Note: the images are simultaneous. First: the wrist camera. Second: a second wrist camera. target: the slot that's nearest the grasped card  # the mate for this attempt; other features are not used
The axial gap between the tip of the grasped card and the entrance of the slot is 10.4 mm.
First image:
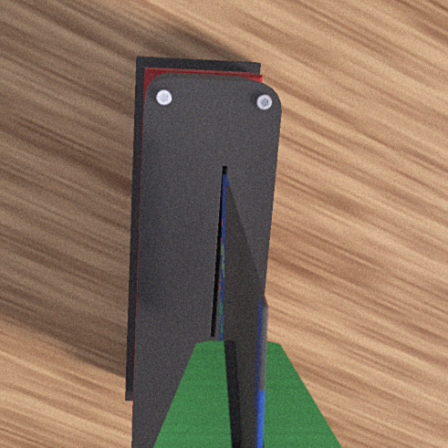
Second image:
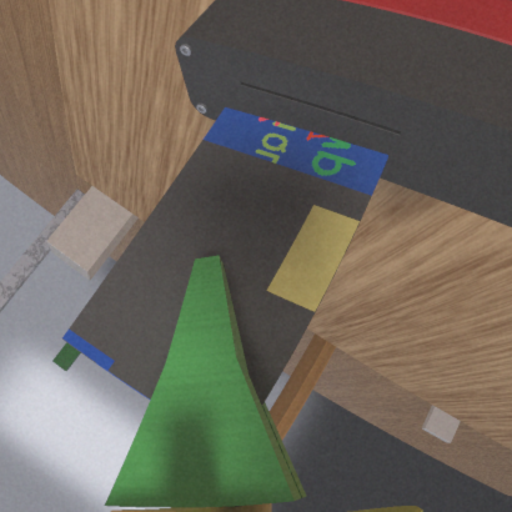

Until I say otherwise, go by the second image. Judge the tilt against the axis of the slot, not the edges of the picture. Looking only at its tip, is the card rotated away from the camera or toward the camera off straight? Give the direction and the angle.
Toward the camera, 3°
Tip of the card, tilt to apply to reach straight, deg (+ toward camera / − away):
-3°
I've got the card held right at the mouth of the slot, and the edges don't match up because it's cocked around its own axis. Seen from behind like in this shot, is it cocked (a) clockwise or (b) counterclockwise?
b
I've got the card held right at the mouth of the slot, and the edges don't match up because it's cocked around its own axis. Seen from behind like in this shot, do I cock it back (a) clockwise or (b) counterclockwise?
a
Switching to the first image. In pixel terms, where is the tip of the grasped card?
(222, 266)
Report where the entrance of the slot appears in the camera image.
(218, 254)
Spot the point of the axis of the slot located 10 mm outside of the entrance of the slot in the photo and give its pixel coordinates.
(222, 266)
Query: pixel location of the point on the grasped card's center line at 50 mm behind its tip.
(237, 354)
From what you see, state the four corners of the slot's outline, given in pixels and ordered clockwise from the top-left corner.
(222, 169), (226, 169), (214, 333), (210, 333)
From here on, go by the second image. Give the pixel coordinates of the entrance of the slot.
(316, 106)
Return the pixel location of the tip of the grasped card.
(302, 129)
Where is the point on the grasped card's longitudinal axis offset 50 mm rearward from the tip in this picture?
(217, 272)
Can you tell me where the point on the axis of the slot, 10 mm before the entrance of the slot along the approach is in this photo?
(303, 128)
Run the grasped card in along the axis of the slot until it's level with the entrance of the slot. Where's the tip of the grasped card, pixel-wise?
(316, 106)
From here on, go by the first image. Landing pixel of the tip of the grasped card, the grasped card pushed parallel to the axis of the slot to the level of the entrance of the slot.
(218, 254)
